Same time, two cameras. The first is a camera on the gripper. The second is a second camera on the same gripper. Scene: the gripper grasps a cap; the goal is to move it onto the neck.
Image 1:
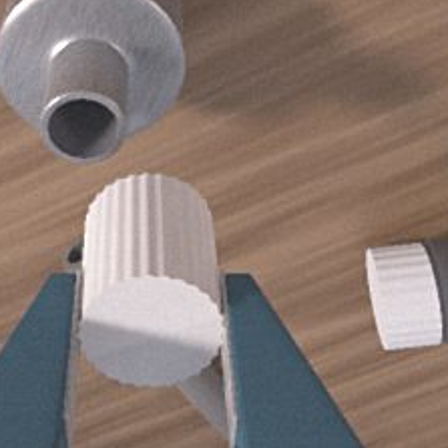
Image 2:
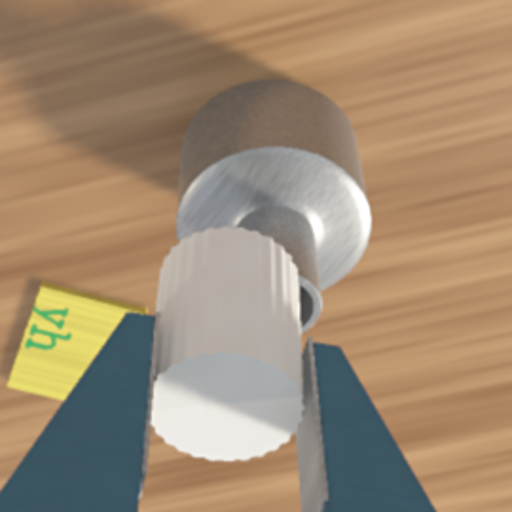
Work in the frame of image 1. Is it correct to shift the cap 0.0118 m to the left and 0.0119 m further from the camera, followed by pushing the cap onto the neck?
Not yet. That move goes the wrong way. Swing the cap's back end 2.2 degrees further from the camera, pivoting on its leading end. Shift the cap 0.0118 m to the left and 0.0119 m nearer to the camera. Then push it straight on.
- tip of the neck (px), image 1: [83, 129]
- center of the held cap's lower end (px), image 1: [149, 225]
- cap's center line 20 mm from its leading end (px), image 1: [150, 312]
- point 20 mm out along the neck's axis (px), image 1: [75, 206]
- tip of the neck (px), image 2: [277, 307]
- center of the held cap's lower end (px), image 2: [228, 279]
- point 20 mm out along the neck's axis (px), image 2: [282, 401]
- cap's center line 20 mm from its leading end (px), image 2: [225, 384]
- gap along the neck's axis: 0.0097 m
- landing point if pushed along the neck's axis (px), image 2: [228, 238]
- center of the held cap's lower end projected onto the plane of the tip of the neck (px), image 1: [148, 188]
